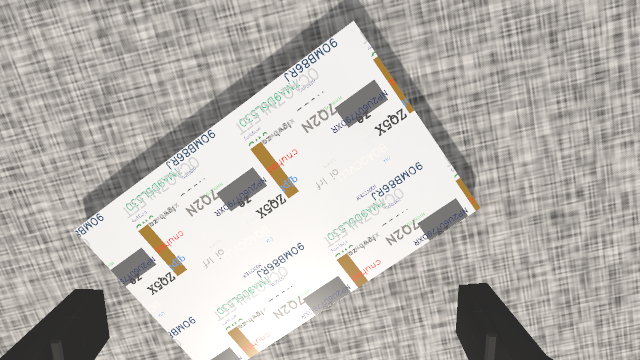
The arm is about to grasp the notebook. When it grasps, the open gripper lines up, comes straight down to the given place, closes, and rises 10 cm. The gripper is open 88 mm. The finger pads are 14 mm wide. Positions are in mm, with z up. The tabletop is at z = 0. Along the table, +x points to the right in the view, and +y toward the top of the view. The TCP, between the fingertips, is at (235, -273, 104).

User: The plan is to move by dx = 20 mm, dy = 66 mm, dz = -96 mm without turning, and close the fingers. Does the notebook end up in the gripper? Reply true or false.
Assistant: false

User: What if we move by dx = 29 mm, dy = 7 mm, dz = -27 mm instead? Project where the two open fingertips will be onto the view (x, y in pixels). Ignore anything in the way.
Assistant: (237, 246) and (532, 242)

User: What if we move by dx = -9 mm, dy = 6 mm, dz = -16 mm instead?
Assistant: (94, 264) and (411, 259)

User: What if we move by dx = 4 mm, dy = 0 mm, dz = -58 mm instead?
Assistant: (180, 229) and (425, 225)

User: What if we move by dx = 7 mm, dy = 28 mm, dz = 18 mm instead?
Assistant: (90, 237) and (522, 231)

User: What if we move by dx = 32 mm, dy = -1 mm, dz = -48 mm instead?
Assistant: (257, 243) and (513, 239)
